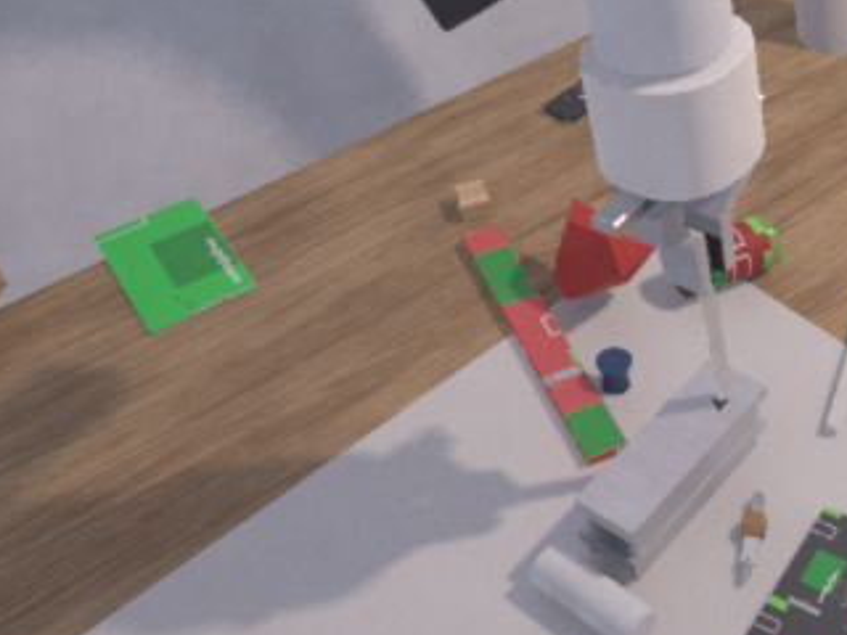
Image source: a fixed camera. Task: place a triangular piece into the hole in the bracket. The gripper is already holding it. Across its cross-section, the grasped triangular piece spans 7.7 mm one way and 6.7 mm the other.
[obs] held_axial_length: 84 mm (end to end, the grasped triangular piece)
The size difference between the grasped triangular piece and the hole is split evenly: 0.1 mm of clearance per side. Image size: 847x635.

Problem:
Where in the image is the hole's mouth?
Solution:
[719, 403]
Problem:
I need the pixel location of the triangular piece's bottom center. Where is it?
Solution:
[723, 395]
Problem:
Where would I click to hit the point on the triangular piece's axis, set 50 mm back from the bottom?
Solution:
[707, 311]
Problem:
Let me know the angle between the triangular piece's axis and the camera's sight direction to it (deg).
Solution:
43 deg
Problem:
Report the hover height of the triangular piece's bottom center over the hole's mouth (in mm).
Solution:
2.3 mm
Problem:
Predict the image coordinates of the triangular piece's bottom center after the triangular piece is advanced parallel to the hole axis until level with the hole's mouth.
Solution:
[723, 398]
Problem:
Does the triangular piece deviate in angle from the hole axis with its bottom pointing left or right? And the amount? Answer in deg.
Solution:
right, 7 deg
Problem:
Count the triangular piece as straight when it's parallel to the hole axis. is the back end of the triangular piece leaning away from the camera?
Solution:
yes
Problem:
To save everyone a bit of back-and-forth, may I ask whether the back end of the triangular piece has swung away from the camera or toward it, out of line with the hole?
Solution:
Away
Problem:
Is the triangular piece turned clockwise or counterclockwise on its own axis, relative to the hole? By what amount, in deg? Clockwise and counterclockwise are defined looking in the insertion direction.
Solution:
Hard to tell from this view: probably between 31 deg clockwise and 13 deg counterclockwise. A closer look or another angle would help.
